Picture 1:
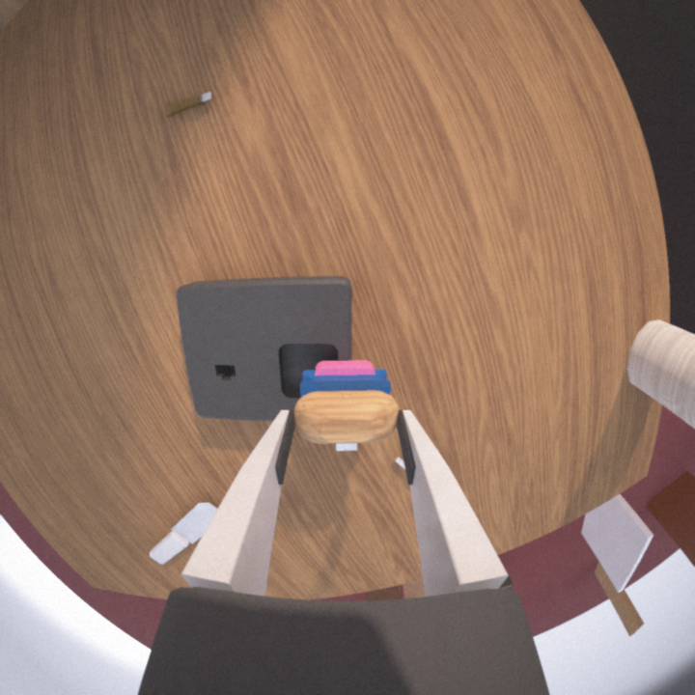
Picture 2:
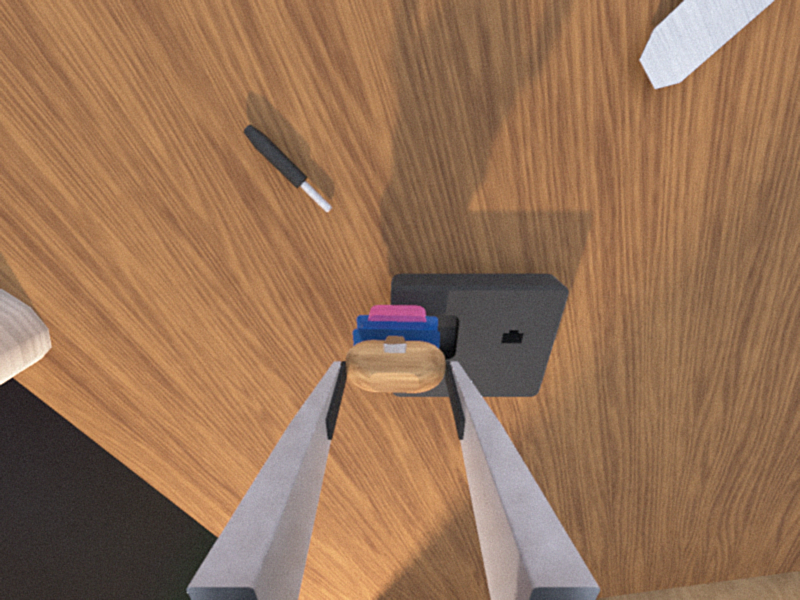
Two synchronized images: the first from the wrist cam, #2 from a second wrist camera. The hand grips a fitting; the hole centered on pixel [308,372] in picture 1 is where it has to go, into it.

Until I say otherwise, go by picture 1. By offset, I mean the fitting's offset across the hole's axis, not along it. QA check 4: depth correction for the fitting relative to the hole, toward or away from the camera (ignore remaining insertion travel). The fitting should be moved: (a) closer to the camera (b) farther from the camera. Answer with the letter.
a
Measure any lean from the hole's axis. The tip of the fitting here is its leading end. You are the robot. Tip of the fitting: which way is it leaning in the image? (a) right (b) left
b
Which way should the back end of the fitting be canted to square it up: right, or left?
It should be canted left.
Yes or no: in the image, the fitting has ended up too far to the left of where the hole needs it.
No
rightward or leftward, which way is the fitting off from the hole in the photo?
rightward
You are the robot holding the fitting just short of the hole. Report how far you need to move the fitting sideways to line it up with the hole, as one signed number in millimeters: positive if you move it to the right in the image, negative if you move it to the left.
-20.1 mm
